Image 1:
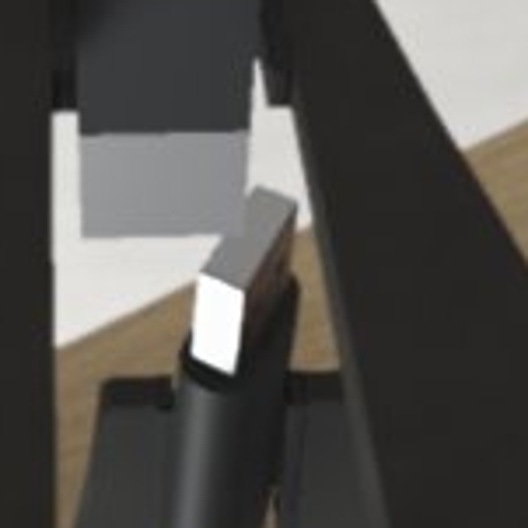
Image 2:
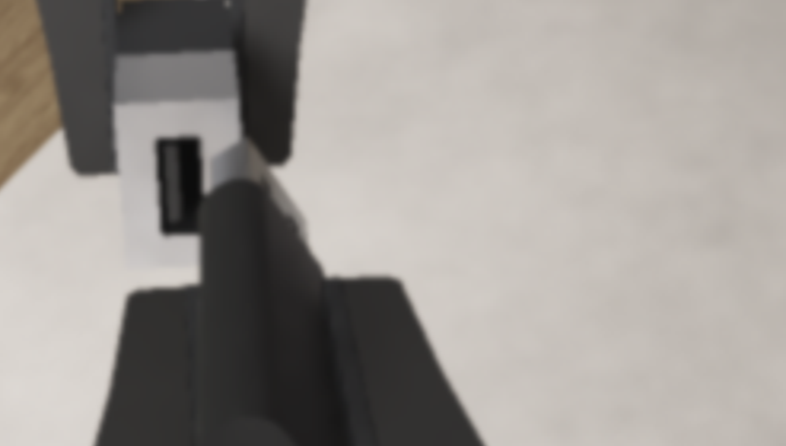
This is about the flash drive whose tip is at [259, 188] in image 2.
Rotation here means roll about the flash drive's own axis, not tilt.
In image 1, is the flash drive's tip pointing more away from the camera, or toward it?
Toward
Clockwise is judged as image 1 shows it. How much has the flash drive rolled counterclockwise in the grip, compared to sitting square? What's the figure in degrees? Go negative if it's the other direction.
-31
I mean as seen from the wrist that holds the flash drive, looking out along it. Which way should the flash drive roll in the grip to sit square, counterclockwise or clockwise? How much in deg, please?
31° clockwise
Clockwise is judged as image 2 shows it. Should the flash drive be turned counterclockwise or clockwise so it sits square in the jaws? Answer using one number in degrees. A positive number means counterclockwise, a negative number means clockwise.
-31
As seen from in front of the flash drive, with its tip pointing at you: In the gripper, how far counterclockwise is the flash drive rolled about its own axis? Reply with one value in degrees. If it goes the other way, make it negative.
-31
